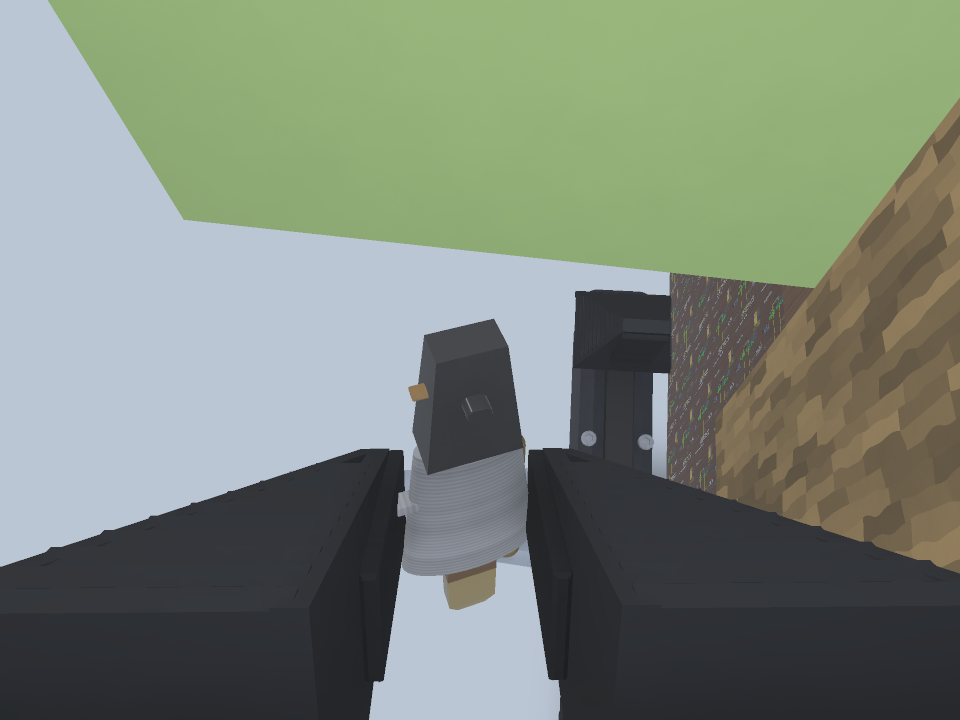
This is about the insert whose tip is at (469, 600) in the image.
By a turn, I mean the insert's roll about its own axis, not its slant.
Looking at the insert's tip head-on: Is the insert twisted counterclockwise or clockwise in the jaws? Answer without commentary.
clockwise
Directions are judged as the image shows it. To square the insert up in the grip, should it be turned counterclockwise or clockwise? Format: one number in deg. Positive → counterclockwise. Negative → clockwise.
-18
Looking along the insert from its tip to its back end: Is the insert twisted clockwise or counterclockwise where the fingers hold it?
clockwise
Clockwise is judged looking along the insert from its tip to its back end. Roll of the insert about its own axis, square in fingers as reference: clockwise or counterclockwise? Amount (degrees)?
18° clockwise
